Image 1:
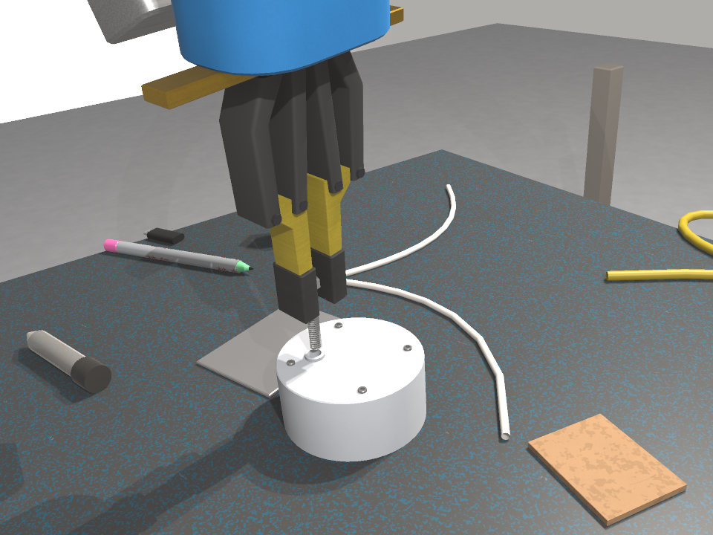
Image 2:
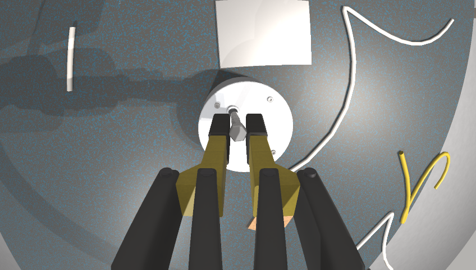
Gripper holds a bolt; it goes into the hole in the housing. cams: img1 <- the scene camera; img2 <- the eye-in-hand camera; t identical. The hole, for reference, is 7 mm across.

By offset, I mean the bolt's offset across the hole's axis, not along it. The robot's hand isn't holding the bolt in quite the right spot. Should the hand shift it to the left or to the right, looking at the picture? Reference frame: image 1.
It should shift it to the left.
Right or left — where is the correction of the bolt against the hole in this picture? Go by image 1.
Left
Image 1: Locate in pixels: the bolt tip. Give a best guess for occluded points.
(316, 346)
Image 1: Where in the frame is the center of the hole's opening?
(314, 353)
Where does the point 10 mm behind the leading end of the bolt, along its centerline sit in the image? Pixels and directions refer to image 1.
(314, 329)
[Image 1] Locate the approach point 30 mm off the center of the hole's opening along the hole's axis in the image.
(308, 301)
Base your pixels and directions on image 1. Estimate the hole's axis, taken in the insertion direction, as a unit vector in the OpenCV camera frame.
[0.07, 0.89, 0.46]
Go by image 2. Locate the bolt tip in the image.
(234, 115)
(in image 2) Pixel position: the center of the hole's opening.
(233, 112)
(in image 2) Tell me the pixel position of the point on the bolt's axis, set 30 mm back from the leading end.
(237, 128)
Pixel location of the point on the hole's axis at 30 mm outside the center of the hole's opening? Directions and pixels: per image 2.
(235, 125)
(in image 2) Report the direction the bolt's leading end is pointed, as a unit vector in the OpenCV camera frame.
[-0.07, -0.35, 0.94]
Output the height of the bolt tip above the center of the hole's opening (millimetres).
3.6 mm
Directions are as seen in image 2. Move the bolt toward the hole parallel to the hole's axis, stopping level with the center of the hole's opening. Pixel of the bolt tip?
(234, 114)
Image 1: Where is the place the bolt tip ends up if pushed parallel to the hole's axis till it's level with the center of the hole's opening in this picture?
(317, 352)
